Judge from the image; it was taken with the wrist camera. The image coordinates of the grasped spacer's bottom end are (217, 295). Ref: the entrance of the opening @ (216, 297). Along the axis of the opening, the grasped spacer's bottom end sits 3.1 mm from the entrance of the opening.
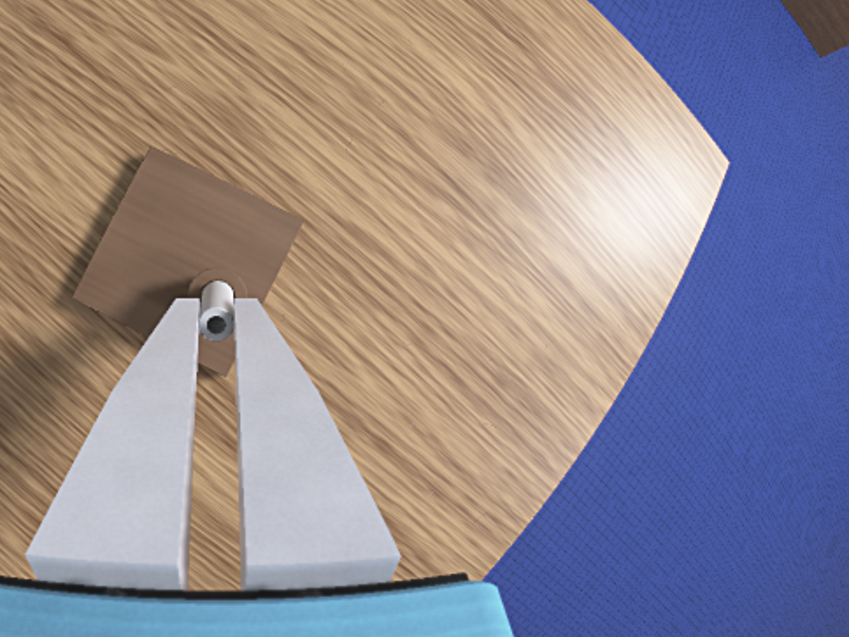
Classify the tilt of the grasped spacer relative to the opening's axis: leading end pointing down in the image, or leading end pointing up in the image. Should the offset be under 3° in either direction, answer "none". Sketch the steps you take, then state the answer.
Leading end at (217, 295)
30 mm back along its center line: (216, 322)
If it were straight, that would be at (216, 292)
The difference has a component of 30.2 px down in the image
At about 3.0 px/mm, that's 30.2 / 3.0 = 10.1 mm
Its top leans asin(10.1 / 30) = 20° that way, so its leading end points up in the image
Answer: Up
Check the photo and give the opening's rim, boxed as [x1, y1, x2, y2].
[199, 280, 234, 315]
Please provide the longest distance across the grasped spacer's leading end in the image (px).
31
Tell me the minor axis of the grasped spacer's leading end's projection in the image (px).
29
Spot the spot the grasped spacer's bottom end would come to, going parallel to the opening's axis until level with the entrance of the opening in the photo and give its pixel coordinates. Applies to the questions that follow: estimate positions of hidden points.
(217, 296)
